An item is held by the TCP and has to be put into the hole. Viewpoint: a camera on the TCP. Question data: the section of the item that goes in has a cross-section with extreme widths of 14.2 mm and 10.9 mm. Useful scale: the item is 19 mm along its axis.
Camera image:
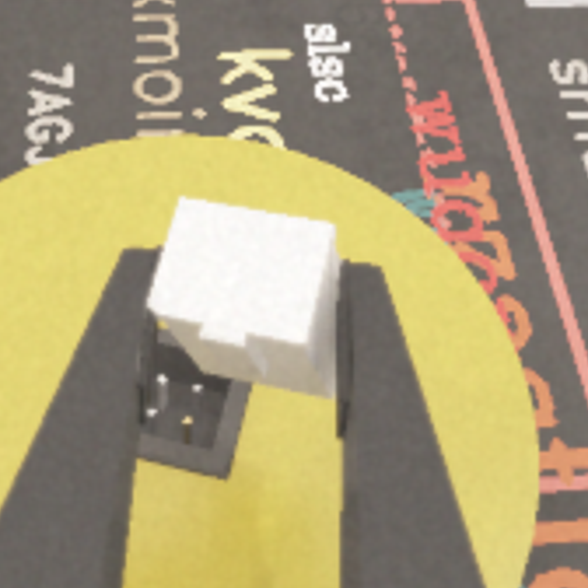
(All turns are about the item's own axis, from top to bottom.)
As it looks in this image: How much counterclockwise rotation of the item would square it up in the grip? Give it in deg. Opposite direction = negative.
12

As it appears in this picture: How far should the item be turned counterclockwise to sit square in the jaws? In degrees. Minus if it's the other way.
12

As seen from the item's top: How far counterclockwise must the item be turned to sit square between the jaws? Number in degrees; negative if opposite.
12
